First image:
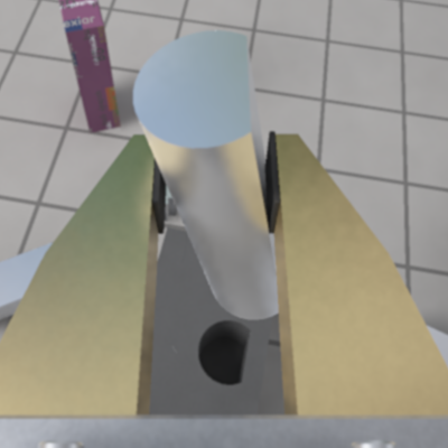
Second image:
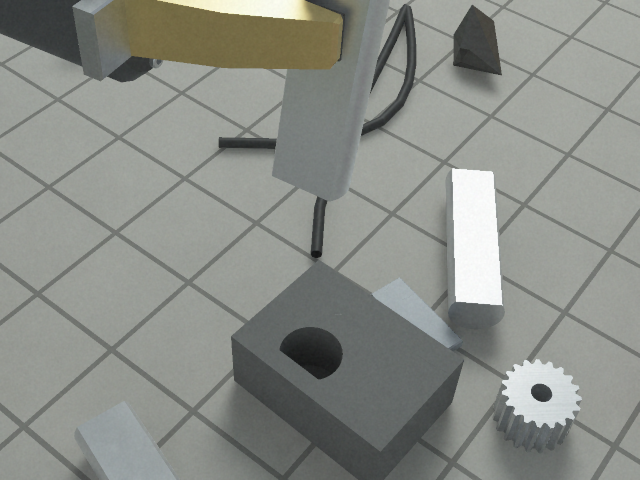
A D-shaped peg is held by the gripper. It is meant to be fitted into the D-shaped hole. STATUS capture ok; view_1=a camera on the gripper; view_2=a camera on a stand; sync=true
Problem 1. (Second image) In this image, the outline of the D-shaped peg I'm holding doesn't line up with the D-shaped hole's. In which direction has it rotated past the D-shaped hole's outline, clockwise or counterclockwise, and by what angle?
Counterclockwise, 12°.

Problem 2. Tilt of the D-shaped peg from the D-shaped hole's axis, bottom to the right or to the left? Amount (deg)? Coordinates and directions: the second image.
left, 6°

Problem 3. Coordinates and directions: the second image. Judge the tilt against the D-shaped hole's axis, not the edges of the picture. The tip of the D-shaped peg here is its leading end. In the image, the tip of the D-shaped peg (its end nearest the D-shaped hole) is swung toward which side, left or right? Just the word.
left
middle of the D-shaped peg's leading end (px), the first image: (254, 274)
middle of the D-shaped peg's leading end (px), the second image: (311, 177)
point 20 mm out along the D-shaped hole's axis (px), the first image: (232, 337)

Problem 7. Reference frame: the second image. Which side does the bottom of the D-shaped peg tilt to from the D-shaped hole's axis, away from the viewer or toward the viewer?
toward

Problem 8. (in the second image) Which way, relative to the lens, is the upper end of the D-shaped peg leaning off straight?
Away from the lens
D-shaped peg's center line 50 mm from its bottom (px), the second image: (340, 16)
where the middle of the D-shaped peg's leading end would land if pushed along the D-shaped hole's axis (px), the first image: (231, 357)
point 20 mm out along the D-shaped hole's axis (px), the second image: (312, 320)
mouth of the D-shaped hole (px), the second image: (310, 353)
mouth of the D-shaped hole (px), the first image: (228, 351)
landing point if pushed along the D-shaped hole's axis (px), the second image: (304, 353)
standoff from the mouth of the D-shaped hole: 88 mm
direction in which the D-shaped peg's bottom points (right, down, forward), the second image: [-0.15, 0.75, 0.64]
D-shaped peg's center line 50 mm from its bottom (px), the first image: (228, 171)

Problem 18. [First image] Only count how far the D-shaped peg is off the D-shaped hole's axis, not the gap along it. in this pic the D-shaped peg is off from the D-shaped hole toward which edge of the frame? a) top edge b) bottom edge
b

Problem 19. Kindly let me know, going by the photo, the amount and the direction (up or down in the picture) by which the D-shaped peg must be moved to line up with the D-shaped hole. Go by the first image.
Up, 2 mm
